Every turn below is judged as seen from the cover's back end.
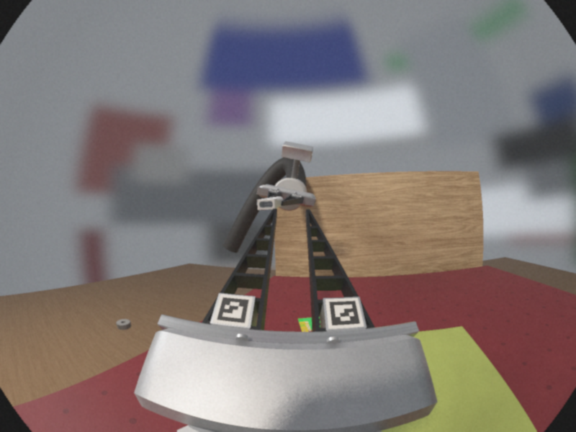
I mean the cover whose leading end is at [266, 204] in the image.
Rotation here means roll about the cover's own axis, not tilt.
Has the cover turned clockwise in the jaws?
yes
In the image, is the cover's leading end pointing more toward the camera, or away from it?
toward
